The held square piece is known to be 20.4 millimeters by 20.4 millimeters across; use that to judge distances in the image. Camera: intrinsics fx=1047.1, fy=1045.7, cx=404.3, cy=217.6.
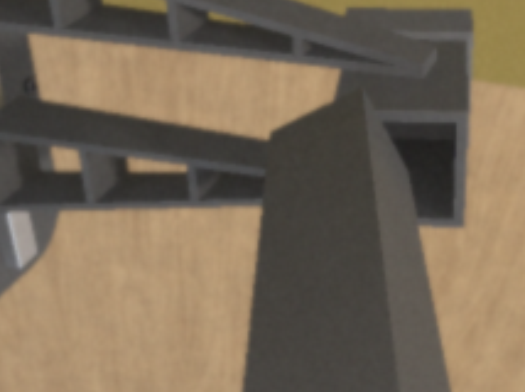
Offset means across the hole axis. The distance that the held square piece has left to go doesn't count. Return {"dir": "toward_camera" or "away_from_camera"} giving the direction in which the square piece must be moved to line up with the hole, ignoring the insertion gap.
{"dir": "away_from_camera"}

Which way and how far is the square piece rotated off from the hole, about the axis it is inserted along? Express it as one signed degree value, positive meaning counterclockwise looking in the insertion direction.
+26°

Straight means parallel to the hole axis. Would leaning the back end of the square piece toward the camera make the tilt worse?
Yes

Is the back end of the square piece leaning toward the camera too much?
Yes

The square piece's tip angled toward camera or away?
away

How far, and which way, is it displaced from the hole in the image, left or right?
12.8 mm left

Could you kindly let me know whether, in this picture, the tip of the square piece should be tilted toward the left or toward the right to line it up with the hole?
The tip should be tilted toward the right.

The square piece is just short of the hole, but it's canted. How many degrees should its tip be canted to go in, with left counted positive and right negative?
-6°

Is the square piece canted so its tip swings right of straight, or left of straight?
Left
